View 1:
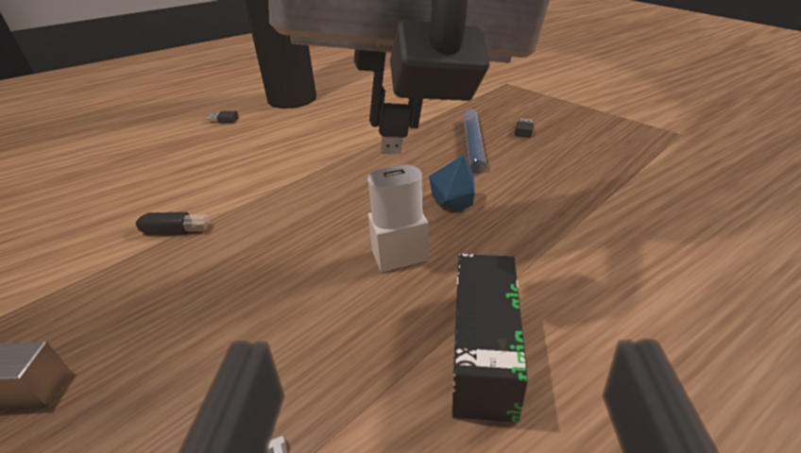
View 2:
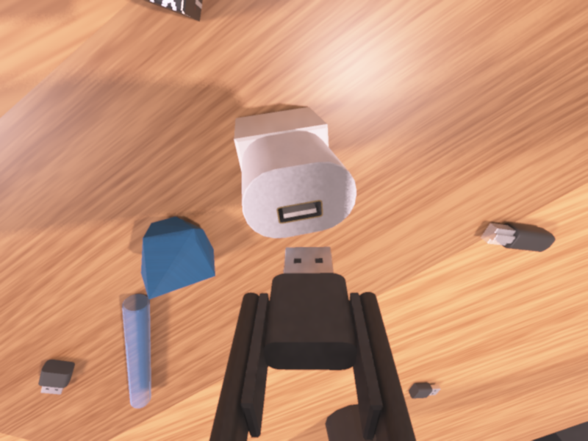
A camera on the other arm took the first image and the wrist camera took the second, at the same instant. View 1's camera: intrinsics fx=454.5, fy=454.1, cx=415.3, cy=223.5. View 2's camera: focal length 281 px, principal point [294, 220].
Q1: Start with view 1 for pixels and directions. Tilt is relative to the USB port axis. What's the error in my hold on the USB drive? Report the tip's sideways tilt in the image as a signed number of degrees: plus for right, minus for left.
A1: -11°
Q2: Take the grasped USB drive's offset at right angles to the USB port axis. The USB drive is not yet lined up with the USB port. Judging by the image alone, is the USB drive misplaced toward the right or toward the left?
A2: Toward the left
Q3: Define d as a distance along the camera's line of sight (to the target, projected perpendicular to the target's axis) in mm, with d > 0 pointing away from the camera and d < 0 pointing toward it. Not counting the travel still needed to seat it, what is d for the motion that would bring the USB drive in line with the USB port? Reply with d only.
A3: -6.7
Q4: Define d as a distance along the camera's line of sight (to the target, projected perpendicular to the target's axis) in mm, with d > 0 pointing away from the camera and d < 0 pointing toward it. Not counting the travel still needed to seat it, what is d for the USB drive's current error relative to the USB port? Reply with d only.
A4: 6.7
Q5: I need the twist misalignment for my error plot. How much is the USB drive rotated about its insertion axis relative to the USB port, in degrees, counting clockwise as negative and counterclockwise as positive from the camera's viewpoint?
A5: -4°
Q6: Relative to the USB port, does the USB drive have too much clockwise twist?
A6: Yes.
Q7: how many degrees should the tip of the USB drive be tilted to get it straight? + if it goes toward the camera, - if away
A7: -2°
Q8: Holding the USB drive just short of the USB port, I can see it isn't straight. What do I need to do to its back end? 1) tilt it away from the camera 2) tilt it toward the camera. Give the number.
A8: 2
